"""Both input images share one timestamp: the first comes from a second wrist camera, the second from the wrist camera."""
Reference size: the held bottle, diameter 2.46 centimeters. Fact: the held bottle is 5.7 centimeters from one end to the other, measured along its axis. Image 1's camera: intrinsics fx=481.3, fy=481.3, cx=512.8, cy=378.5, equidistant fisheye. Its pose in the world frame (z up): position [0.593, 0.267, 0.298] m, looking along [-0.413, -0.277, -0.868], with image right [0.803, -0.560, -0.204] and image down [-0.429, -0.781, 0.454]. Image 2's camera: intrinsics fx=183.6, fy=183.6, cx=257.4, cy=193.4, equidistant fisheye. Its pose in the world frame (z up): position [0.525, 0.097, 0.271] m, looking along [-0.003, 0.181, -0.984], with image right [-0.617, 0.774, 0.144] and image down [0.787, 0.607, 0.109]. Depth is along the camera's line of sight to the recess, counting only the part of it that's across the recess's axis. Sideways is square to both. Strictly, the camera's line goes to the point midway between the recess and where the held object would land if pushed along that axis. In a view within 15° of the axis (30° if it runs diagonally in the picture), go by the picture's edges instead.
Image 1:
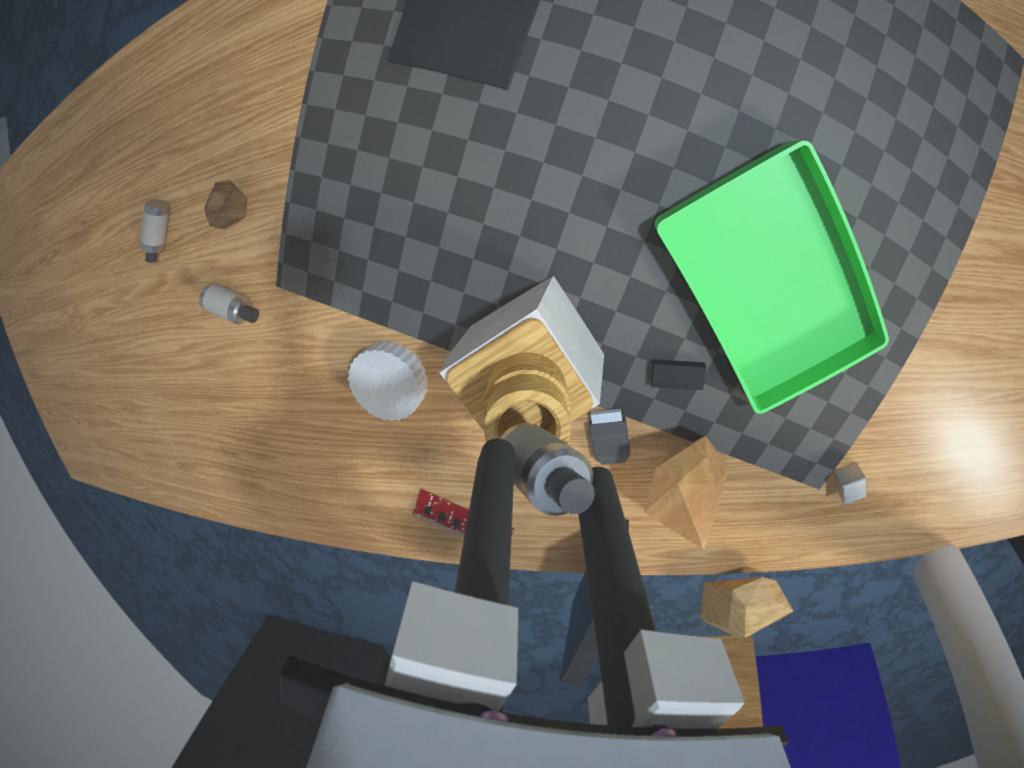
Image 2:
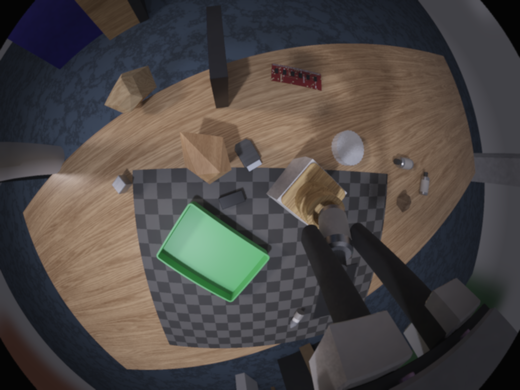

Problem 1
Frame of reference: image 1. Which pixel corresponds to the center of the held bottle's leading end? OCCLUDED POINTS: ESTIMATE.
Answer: (522, 450)
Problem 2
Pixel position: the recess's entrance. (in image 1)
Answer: (527, 430)
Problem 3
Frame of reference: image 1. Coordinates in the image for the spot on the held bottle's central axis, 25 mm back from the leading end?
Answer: (542, 467)
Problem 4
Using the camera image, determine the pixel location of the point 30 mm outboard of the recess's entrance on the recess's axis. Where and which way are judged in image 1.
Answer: (527, 465)
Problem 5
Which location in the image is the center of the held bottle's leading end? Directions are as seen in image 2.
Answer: (331, 214)
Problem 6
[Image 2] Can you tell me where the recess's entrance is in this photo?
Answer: (326, 214)
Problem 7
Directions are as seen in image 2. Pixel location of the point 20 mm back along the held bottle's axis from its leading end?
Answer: (334, 230)
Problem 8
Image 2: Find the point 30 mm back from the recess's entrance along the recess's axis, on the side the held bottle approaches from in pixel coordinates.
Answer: (339, 229)
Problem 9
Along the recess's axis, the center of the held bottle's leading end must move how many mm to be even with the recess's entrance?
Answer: 10.0 mm
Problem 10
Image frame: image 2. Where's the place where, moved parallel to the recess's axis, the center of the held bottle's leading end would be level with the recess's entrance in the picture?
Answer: (327, 210)
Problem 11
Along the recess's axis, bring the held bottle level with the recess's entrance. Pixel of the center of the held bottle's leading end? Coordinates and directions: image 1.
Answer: (523, 439)
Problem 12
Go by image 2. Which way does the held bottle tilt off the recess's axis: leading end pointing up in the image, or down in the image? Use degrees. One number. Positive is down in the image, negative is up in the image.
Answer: -21.8
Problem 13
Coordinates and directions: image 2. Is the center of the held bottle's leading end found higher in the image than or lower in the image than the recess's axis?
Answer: higher
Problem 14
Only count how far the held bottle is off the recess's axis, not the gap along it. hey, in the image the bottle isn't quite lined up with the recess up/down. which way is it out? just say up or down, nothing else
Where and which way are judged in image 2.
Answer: up
